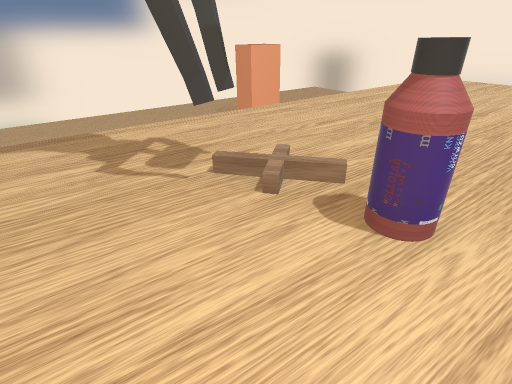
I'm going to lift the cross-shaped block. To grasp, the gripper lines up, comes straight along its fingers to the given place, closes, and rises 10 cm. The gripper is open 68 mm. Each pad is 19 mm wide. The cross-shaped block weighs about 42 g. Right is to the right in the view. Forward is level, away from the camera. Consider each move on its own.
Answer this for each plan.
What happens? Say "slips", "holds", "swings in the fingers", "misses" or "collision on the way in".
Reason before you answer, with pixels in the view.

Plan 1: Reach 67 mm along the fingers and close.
Open fingertips: (227, 169) and (242, 147)
Their height above the table: 18 mm
Way in: clear.
The fingers overlap it by 6 mm from their tips.
Width at the pads: 15 mm
Once gripped, the pads press on it head-on.
Weight: about 42 g
Center of mass: (277, 166)
The pads can hold that.
Answer: holds

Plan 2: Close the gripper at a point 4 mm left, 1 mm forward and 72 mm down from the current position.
Open fingertips: (208, 175) and (226, 152)
Their height above the table: 10 mm
Way in: clear.
The fingers overlap it by 11 mm from their tips.
Width at the pads: 15 mm
Once gripped, the pads press on it head-on.
Weight: about 42 g
Center of mass: (277, 166)
The pads can hold that.
Answer: holds

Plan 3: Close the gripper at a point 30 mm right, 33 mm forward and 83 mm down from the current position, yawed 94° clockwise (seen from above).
Open fingertips: (222, 158) and (276, 162)
Their height above the table: -1 mm
Way in: a finger hits the cross-shaped block at (282, 144).
Answer: collision on the way in
